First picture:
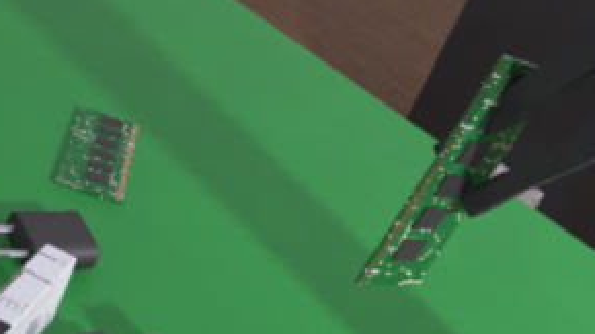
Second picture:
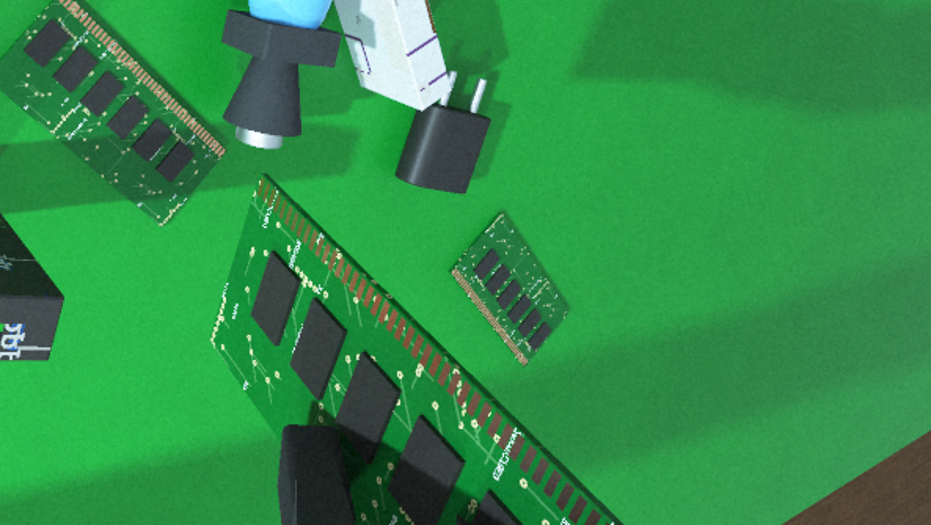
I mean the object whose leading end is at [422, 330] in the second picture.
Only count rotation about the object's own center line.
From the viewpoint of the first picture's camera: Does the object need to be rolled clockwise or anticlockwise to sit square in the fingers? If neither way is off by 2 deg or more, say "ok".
clockwise
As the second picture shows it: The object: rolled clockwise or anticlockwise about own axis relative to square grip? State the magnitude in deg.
anticlockwise, 27 deg
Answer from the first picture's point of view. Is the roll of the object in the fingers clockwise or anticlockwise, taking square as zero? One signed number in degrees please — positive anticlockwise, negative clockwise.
27
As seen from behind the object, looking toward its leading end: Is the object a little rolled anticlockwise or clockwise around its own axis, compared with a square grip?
clockwise
